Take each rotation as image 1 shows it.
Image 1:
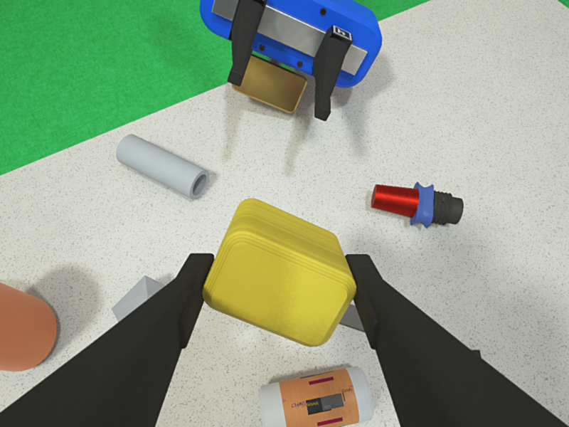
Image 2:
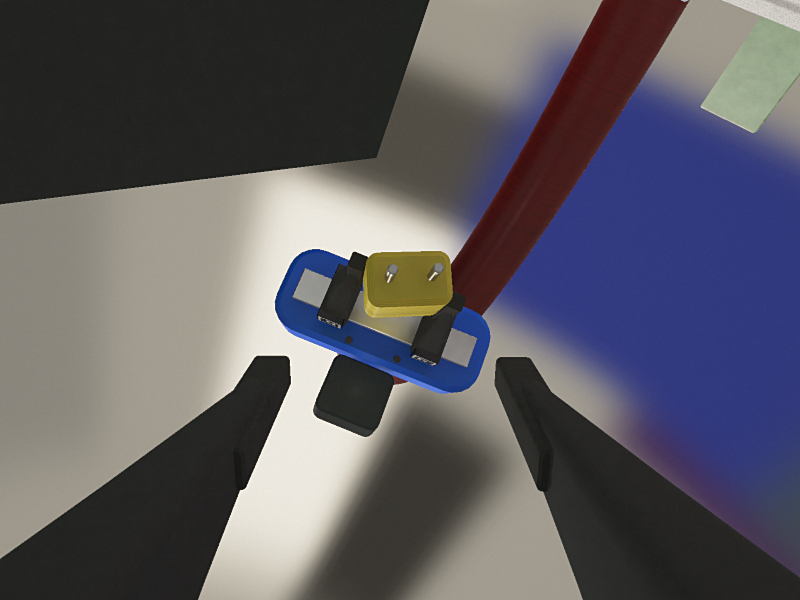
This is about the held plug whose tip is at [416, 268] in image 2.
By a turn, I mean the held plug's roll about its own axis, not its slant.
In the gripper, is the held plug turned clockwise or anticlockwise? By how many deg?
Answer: Clockwise, 25°
